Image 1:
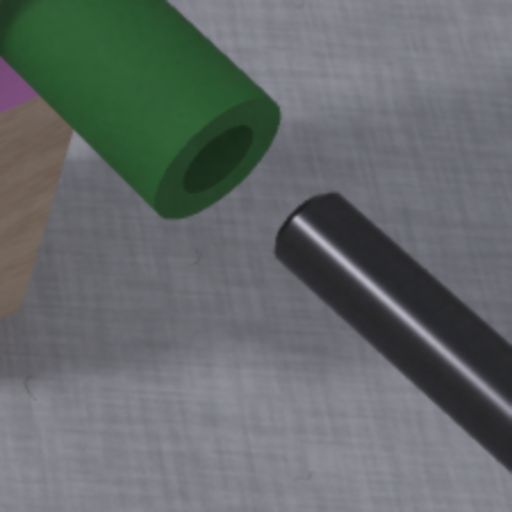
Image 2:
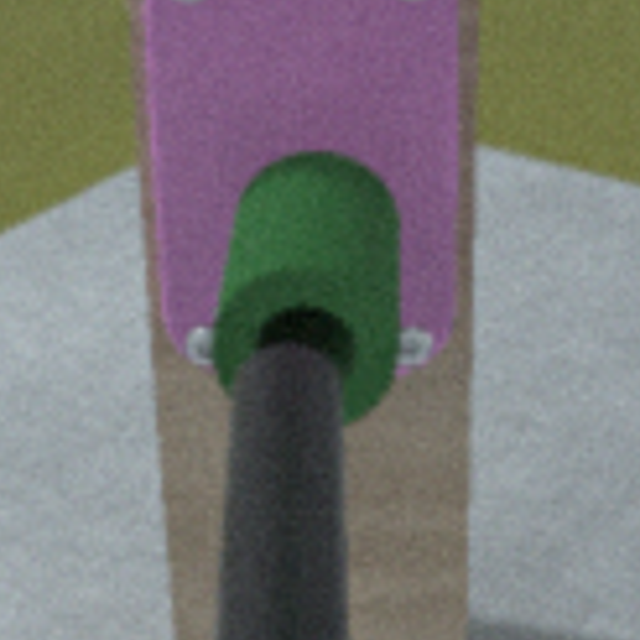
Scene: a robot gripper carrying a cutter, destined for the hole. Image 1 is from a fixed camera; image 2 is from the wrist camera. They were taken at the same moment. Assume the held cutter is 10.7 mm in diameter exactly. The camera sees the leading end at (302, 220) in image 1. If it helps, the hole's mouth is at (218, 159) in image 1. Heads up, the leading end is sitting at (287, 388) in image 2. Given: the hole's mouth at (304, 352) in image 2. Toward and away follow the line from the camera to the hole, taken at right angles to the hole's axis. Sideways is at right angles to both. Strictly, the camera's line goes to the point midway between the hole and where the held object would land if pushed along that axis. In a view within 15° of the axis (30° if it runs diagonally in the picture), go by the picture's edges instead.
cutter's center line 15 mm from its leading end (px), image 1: (395, 305)
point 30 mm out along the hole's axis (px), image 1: (392, 328)
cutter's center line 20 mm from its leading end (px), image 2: (285, 498)
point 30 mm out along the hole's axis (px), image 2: (289, 507)
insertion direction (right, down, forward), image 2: [0.00, -0.55, 0.84]
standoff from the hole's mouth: 14 mm
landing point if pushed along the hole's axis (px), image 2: (295, 320)
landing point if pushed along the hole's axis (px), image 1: (219, 141)
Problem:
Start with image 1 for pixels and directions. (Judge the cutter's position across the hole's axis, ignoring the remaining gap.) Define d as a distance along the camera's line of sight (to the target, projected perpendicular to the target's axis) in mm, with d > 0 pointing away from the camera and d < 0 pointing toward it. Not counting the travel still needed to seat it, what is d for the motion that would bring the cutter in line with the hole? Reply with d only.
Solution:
3
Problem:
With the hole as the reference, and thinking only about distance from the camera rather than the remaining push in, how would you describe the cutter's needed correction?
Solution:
Further from the camera
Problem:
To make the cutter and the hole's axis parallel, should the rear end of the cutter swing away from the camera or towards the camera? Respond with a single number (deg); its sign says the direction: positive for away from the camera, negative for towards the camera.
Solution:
-1
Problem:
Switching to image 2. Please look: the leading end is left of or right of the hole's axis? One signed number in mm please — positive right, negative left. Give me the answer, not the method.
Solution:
-1
